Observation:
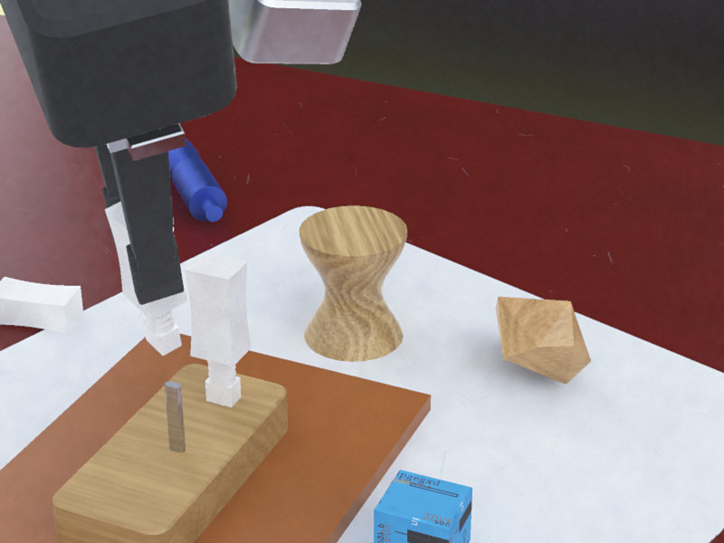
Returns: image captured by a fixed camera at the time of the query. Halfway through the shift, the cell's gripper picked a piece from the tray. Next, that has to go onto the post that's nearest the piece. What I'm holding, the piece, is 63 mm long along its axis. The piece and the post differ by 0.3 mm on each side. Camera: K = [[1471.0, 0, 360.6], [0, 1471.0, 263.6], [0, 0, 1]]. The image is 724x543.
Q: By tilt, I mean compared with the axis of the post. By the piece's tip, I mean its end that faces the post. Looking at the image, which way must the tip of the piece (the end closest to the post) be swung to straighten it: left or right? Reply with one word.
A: left

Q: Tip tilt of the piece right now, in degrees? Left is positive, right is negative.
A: -5°

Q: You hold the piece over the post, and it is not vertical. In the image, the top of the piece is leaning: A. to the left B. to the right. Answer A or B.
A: A

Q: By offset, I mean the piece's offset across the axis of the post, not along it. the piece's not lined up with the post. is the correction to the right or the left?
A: to the right

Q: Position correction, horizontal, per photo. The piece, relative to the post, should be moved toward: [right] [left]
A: Right

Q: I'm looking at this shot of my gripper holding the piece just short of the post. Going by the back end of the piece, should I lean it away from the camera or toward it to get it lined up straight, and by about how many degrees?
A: Away from the camera, 12°

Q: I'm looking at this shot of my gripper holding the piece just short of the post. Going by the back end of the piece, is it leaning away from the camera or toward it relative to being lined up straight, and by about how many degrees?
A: Toward the camera, 12°

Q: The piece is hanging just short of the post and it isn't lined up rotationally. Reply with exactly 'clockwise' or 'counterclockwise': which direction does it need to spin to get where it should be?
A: counterclockwise

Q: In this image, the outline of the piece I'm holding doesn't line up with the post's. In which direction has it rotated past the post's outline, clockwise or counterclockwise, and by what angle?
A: Clockwise, 27°.

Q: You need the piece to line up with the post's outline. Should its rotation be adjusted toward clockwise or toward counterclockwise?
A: It should be adjusted toward counterclockwise.

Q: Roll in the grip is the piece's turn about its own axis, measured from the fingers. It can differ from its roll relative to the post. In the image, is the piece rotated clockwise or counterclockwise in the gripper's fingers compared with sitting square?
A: counterclockwise

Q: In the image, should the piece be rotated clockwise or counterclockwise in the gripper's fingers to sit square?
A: clockwise

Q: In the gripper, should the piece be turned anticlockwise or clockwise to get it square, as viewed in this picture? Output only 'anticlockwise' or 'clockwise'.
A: clockwise
